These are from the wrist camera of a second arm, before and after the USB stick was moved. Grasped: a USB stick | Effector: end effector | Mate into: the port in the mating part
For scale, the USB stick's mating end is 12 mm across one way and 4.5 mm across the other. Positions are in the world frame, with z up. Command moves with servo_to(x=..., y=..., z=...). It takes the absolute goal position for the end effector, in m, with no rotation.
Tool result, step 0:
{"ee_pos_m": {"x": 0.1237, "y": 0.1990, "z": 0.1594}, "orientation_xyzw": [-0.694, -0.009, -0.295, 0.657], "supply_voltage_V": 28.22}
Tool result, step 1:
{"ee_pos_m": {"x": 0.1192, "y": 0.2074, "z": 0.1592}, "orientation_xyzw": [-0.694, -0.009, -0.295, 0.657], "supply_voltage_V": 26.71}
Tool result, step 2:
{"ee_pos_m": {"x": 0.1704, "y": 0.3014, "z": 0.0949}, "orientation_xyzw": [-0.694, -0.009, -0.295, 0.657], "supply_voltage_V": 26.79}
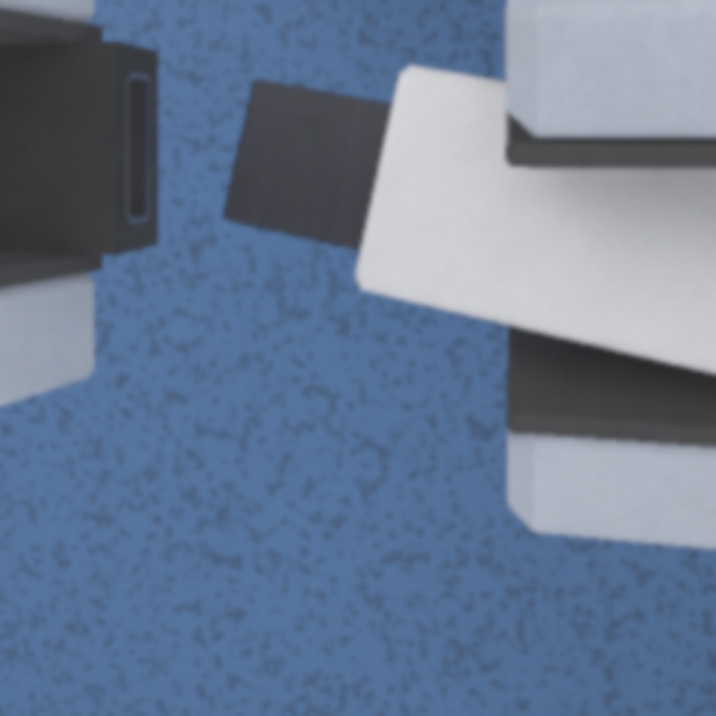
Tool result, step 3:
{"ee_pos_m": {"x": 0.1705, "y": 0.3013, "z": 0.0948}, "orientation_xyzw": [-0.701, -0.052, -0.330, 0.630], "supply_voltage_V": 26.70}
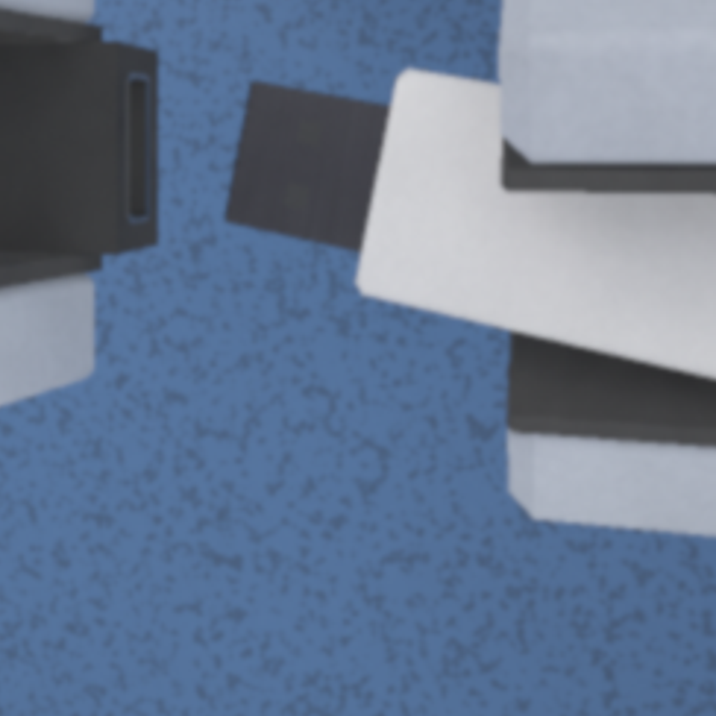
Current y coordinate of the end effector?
0.3013 m
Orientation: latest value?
[-0.701, -0.052, -0.330, 0.630]
